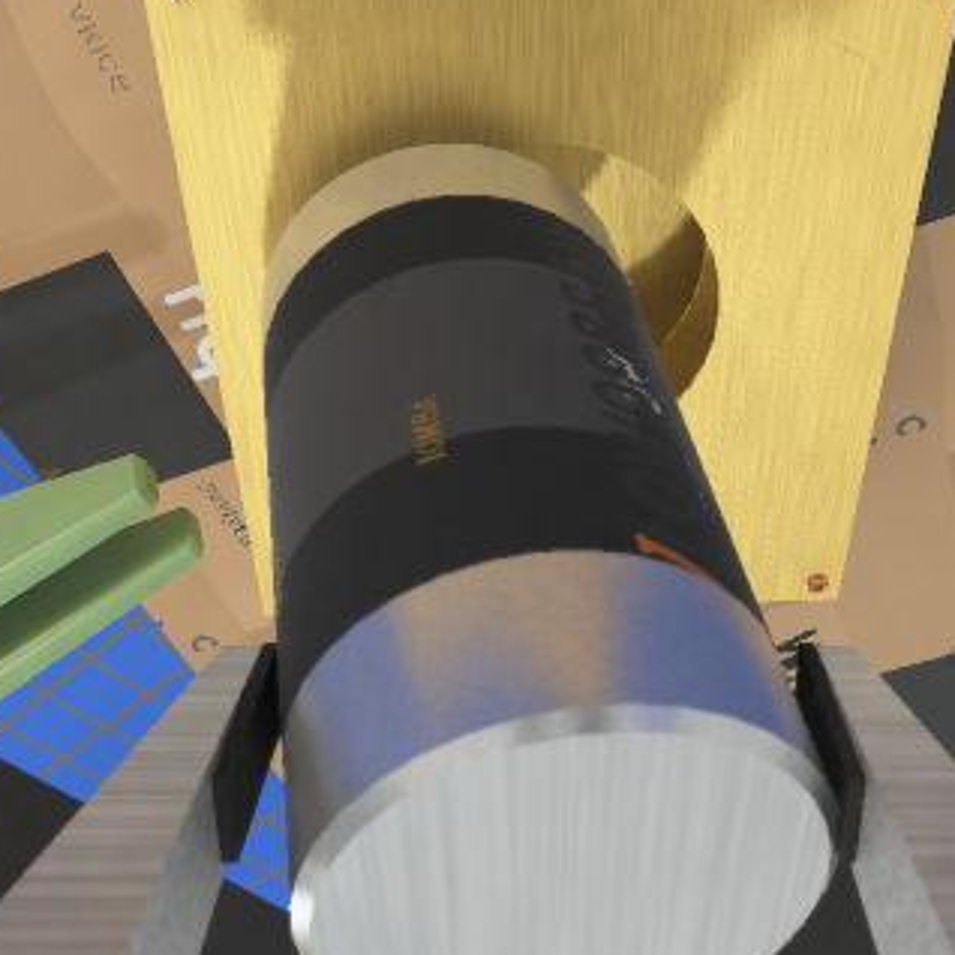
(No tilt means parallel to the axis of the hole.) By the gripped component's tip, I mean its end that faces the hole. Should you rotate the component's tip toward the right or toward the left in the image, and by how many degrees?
Toward the right, 7°
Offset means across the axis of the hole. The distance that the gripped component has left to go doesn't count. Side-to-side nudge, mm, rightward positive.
18.1 mm
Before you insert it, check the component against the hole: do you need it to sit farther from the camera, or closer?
Farther
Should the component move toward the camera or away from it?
away
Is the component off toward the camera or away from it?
toward
